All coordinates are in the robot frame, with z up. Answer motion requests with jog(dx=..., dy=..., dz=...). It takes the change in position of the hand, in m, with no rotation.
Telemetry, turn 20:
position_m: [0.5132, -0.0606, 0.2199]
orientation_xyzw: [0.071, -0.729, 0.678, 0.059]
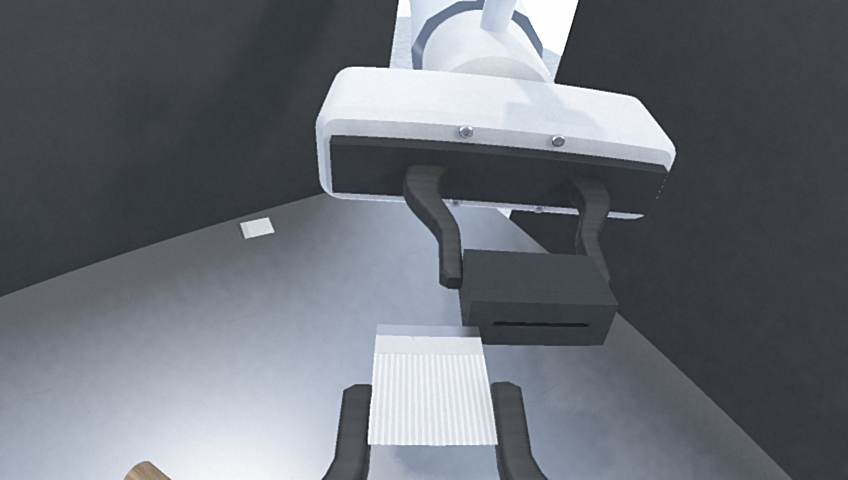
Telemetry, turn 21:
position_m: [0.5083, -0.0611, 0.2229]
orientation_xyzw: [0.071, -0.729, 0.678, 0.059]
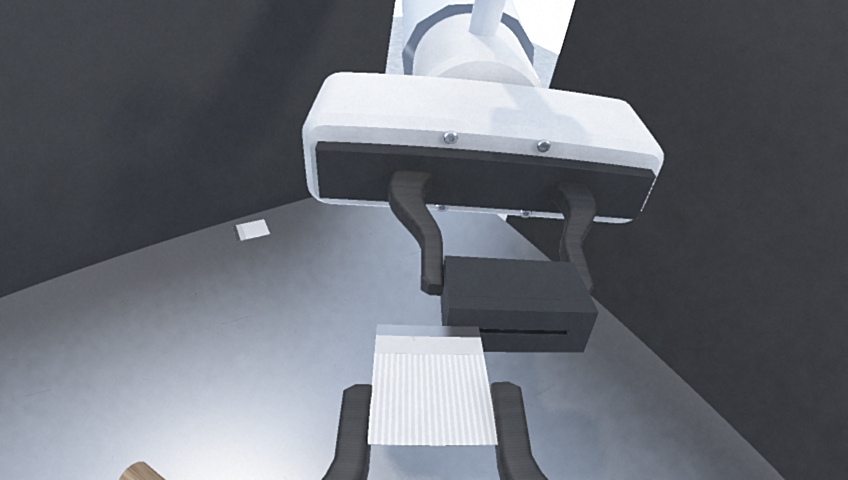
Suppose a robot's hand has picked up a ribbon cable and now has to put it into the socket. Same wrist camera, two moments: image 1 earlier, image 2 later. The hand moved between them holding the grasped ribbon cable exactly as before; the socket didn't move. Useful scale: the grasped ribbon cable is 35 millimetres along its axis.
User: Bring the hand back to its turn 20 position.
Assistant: jog(dx=0.0049, dy=0.0005, dz=-0.0030)

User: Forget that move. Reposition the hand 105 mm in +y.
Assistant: jog(dx=0.0000, dy=0.1050, dz=0.0000)
